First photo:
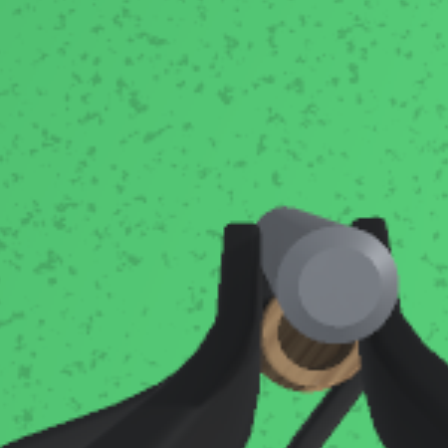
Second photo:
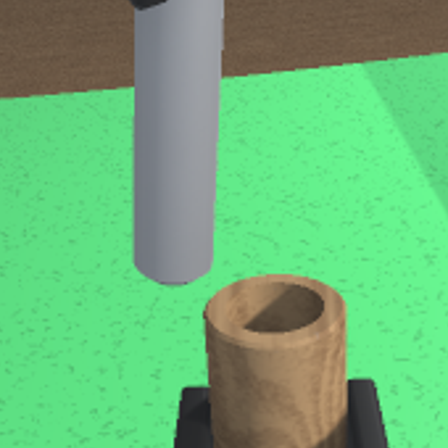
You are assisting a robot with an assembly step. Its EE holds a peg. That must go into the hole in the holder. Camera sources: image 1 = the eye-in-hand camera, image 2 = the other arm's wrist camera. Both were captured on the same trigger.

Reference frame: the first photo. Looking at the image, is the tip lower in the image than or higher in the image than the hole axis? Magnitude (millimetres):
12.2 mm higher
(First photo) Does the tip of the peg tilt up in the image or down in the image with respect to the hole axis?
up
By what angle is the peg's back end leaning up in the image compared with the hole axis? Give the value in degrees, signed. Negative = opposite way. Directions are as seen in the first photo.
-8.1
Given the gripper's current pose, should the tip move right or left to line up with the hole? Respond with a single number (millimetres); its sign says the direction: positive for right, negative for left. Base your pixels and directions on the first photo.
4.1
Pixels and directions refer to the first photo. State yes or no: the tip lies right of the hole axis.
no
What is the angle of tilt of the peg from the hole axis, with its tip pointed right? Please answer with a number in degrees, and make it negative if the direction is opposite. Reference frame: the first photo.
-1.0
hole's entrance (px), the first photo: [317, 332]
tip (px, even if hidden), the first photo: [284, 238]
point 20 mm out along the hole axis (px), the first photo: [329, 330]
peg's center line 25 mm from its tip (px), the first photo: [297, 249]
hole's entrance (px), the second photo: [274, 306]
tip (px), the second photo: [172, 271]
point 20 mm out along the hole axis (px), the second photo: [266, 120]
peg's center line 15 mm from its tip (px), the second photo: [175, 147]
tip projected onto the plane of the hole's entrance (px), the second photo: [173, 274]
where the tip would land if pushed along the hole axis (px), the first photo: [284, 238]
